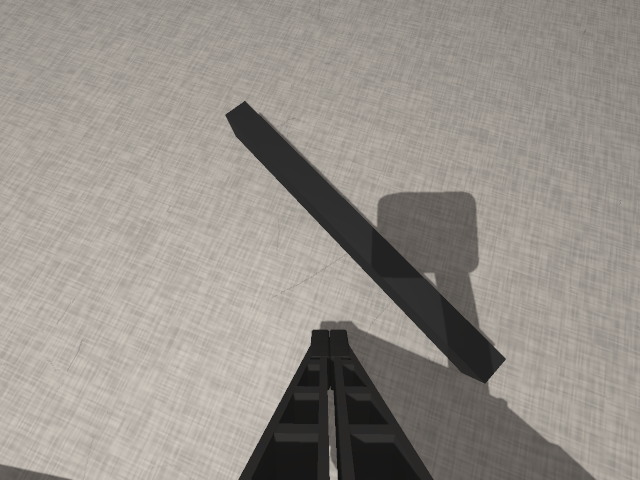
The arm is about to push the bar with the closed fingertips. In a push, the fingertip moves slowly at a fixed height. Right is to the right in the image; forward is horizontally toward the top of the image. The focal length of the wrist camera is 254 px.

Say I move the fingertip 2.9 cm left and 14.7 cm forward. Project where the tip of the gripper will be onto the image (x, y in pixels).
(286, 121)

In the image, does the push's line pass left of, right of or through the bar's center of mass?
Left of it

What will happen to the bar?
It slides, and turns clockwise by about 15° (seen from above).
